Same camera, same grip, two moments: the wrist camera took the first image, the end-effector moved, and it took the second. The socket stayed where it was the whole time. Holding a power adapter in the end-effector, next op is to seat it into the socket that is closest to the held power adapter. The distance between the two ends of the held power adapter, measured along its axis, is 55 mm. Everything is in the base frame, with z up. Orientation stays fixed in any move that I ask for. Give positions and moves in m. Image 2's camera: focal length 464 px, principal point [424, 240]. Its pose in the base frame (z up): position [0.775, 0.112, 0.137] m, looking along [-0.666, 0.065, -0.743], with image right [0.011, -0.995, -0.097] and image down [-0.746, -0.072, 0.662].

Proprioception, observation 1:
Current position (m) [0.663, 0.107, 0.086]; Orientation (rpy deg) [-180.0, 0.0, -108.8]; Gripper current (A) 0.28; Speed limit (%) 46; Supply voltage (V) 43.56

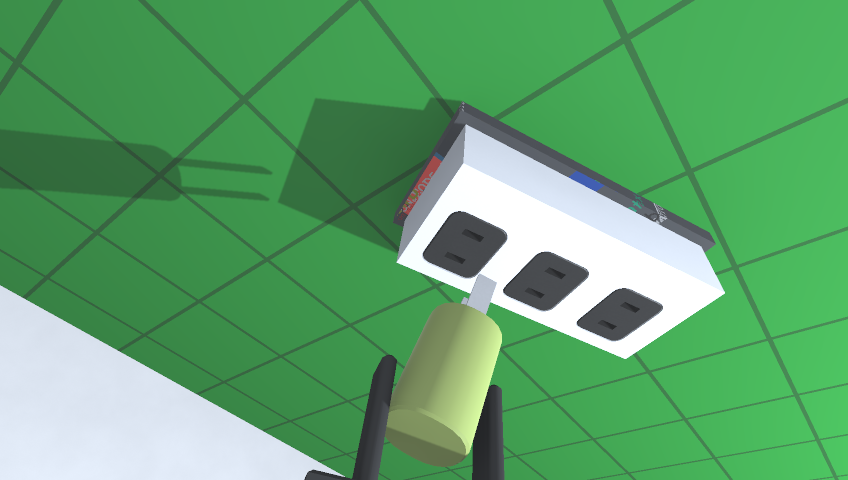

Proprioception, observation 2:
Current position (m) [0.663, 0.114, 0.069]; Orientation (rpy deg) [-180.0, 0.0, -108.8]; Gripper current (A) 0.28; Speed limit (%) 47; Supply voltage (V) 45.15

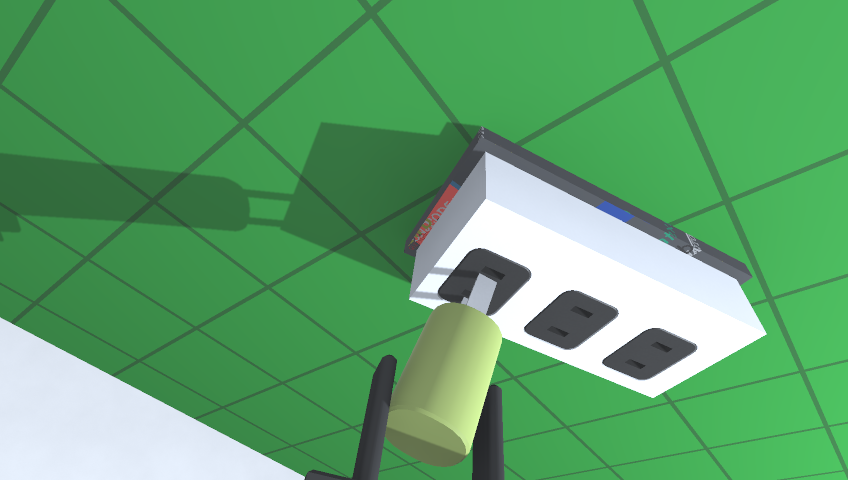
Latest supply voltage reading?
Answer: 45.15 V
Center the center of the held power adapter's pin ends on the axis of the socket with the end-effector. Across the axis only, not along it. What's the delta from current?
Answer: [0.002, -0.001, 0.000]
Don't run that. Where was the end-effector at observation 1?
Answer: [0.663, 0.107, 0.086]
